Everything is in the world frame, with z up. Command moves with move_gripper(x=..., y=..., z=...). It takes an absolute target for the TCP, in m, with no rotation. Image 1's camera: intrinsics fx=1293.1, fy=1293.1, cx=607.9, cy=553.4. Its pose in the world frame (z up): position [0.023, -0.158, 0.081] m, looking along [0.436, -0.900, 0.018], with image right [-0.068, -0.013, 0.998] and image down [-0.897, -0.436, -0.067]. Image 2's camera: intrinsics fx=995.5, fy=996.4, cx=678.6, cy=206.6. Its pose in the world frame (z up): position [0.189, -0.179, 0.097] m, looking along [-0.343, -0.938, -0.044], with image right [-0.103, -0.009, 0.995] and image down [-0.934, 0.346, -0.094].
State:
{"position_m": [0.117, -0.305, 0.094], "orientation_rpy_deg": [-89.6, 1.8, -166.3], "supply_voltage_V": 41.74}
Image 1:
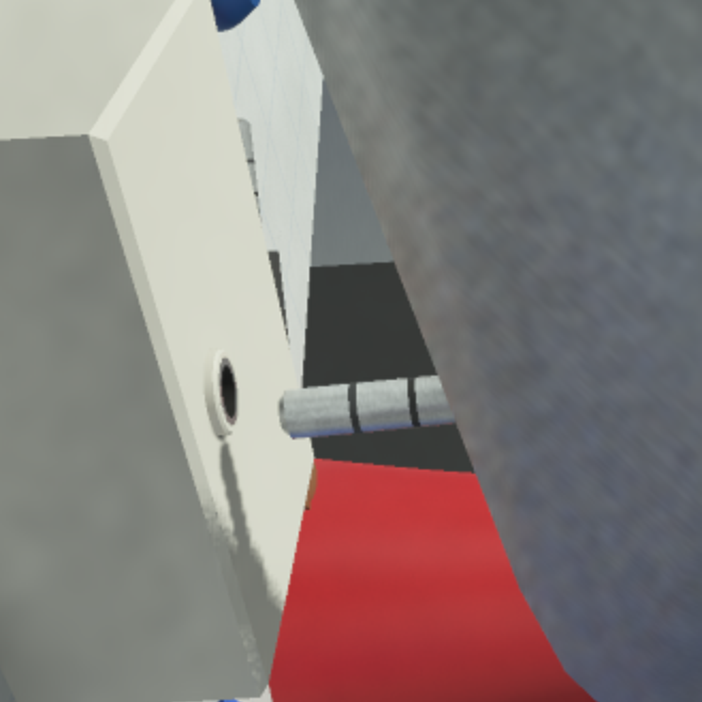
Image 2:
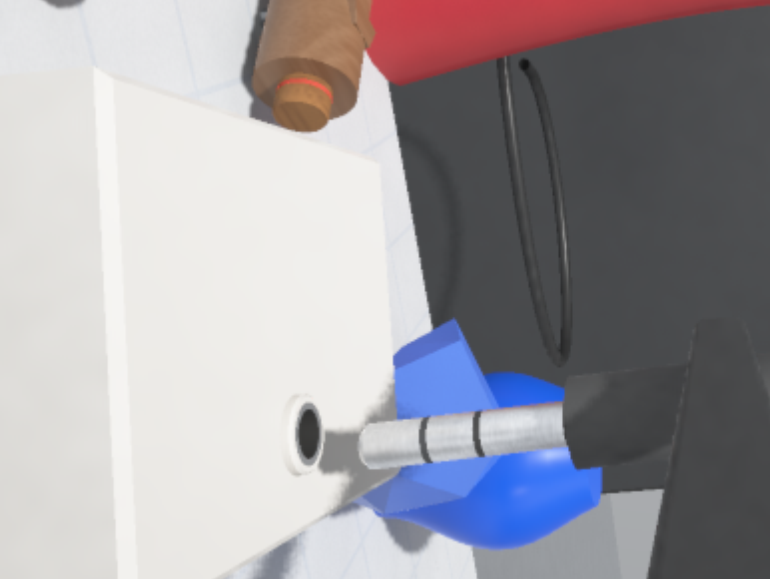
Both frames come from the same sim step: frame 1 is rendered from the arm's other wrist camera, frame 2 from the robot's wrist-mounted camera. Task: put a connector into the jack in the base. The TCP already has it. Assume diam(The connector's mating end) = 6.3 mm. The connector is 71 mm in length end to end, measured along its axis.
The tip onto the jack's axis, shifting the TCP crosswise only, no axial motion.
move_gripper(x=0.121, y=-0.304, z=0.094)
